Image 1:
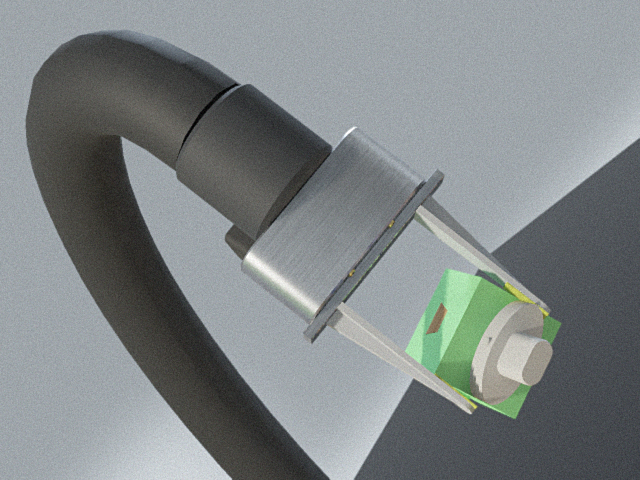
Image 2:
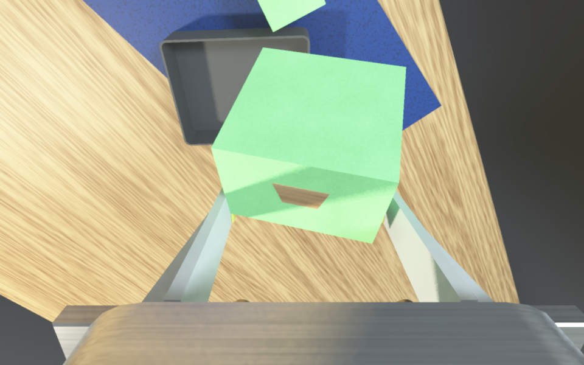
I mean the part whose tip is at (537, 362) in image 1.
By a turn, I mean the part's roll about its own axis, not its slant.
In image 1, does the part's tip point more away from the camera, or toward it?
Toward
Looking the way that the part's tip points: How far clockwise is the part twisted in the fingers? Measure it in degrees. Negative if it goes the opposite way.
14
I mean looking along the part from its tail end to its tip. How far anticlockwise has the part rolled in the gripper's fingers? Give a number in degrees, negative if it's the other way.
-14
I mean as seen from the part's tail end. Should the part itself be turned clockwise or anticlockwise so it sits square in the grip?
Anticlockwise
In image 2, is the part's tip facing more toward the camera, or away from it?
Away
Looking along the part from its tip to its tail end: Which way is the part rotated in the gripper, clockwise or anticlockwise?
Anticlockwise
